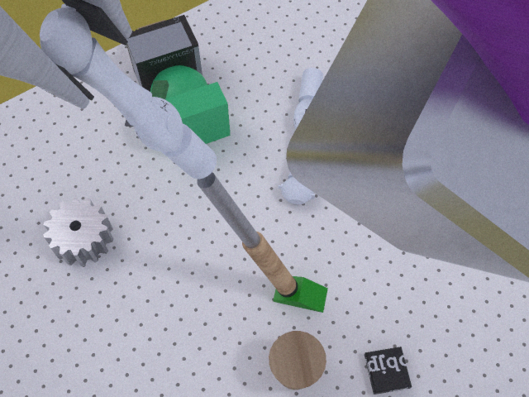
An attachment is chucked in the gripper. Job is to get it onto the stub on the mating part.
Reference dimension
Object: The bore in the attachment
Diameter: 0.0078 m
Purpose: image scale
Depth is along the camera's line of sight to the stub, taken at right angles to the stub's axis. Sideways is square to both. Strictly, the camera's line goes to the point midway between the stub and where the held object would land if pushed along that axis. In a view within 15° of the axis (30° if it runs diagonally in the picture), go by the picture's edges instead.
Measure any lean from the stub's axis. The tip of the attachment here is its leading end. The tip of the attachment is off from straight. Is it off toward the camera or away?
away
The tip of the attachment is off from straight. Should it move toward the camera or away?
toward
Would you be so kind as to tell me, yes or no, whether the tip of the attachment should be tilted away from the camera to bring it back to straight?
No
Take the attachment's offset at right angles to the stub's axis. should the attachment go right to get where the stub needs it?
no
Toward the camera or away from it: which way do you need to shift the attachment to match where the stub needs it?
Toward
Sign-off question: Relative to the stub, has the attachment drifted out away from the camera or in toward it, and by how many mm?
Out away from the camera, 3 mm
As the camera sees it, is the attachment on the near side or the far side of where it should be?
the far side
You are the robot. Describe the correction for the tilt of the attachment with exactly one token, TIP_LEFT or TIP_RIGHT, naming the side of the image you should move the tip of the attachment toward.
TIP_LEFT
